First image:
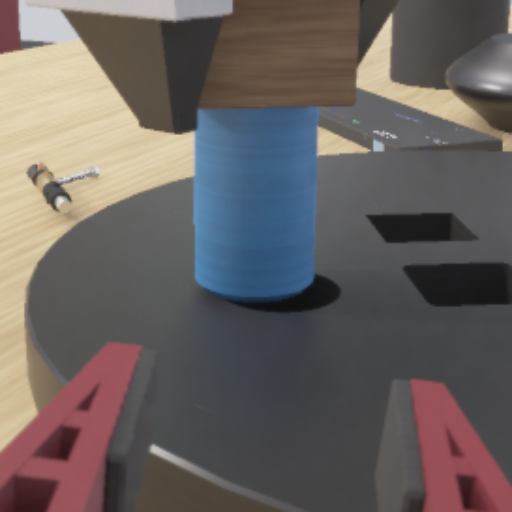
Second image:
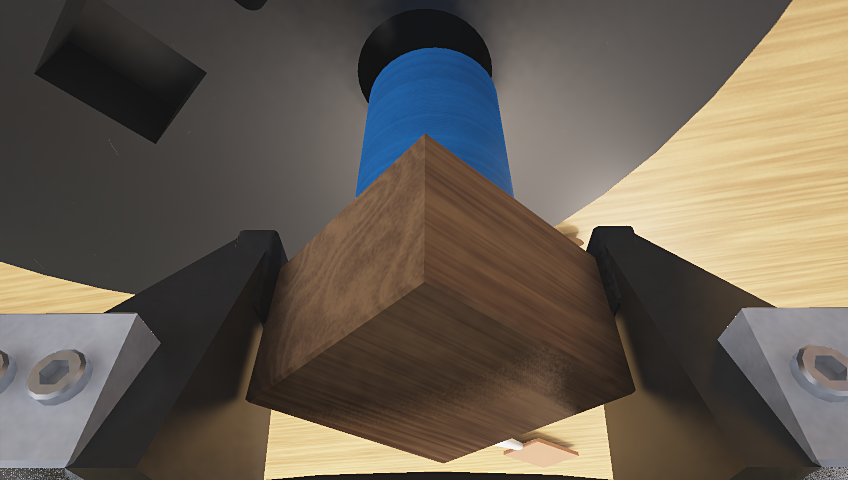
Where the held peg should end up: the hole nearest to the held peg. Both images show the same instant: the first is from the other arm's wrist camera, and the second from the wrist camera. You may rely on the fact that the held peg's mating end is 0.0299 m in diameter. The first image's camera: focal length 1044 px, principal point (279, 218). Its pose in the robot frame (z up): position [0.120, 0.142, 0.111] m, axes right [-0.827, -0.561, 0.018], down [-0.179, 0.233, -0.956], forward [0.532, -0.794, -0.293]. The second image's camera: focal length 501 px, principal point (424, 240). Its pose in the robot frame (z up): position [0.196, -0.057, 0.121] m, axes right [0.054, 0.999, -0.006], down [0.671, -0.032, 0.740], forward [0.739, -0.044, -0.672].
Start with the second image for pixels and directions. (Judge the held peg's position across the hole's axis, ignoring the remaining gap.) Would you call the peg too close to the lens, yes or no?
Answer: No
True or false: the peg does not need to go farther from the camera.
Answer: True
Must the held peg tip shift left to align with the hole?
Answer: Yes
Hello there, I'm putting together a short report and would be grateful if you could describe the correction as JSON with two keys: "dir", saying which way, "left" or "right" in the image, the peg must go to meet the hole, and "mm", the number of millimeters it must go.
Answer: {"dir": "left", "mm": 1.9}
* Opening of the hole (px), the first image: (280, 289)
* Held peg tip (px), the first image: (254, 283)
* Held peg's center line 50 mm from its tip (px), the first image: (256, 86)
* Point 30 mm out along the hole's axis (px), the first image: (282, 174)
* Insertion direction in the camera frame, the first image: [-0.02, 0.96, 0.29]
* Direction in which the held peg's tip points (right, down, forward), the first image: [-0.02, 0.96, 0.29]
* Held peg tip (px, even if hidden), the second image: (433, 104)
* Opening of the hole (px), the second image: (424, 76)
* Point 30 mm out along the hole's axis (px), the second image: (424, 160)
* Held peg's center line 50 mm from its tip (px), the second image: (435, 269)
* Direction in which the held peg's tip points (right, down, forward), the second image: [0.01, -0.74, 0.67]
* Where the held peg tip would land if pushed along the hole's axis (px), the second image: (433, 102)
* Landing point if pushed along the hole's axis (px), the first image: (254, 285)
